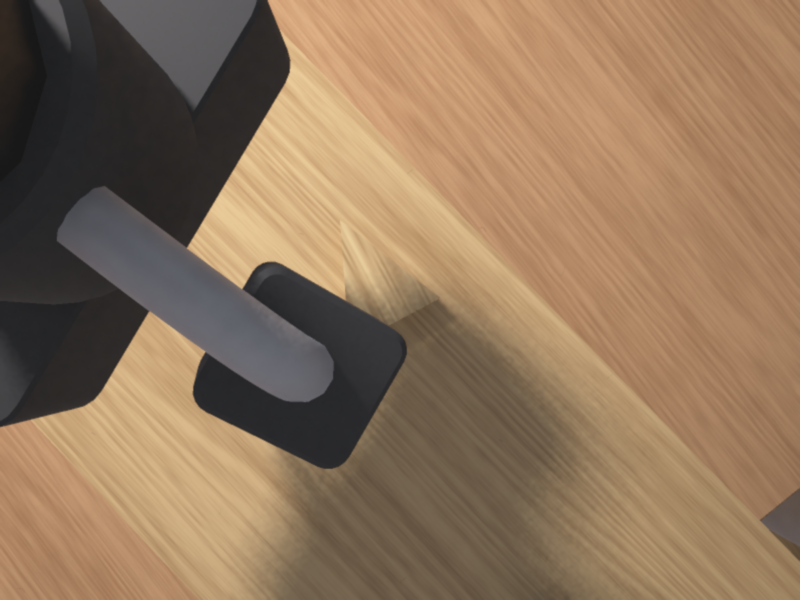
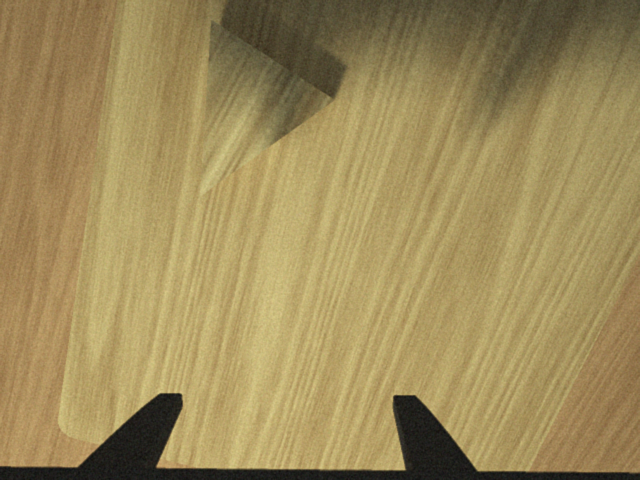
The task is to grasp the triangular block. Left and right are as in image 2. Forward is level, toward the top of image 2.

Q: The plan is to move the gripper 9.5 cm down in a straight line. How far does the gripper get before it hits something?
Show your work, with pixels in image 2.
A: Path of the gripper's tip: [287, 400] to [302, 277]
Height above the table: 8.9 cm to -0.6 cm
After 8.9 cm, a finger hits the table at [365, 279].
Answer: About 8.9 cm
